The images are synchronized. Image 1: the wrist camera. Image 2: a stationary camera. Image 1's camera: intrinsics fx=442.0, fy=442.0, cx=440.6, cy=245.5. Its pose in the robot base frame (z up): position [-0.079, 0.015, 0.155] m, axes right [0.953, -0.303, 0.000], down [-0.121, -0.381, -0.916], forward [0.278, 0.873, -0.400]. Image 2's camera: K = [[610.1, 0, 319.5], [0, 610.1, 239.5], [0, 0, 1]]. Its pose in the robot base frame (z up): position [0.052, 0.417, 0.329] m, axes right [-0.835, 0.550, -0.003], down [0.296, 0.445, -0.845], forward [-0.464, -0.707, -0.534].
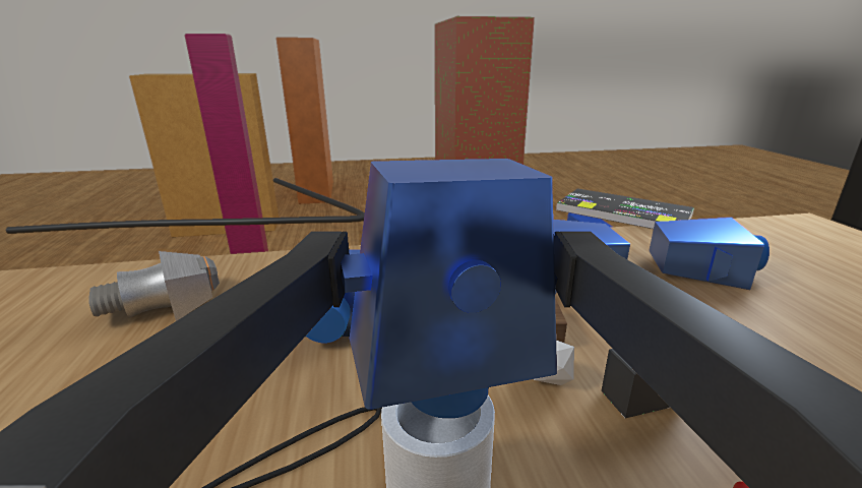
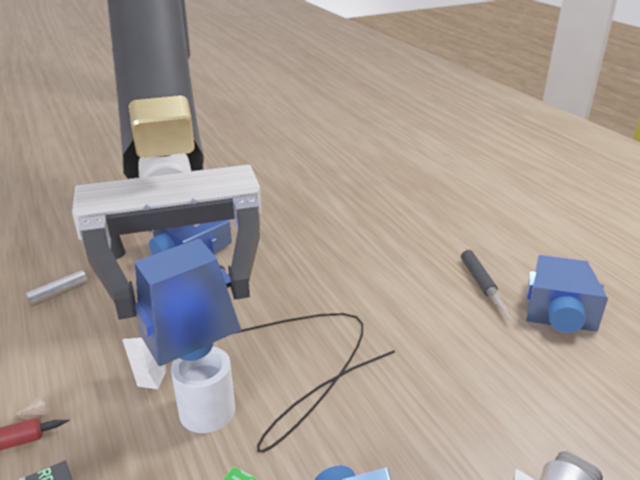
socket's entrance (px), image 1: [438, 409]
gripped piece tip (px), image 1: [446, 389]
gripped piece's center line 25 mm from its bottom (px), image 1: [450, 321]
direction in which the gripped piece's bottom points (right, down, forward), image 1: [-0.04, 0.93, 0.36]
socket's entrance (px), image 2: [200, 365]
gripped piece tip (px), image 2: [193, 346]
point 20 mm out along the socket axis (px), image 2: [197, 342]
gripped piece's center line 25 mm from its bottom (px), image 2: [187, 318]
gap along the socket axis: 0.0126 m
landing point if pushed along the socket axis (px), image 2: [195, 361]
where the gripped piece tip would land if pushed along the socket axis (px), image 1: [446, 419]
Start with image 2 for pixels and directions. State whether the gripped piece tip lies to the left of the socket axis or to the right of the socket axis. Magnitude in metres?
0.0028 m left
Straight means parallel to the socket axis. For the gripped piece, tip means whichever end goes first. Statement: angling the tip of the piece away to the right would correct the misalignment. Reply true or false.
false
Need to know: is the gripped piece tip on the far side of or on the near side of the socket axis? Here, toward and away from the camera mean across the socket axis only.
far side
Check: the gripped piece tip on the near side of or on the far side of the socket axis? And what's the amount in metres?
0.0048 m to the far side
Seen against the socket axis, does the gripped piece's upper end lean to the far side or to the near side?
near side
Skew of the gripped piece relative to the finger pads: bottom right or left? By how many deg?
2.1° right
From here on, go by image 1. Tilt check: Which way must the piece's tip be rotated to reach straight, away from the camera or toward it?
The tip must be rotated 2.4° away from the camera.
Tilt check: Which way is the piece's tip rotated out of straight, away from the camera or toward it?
The tip is rotated 2.4° toward the camera.
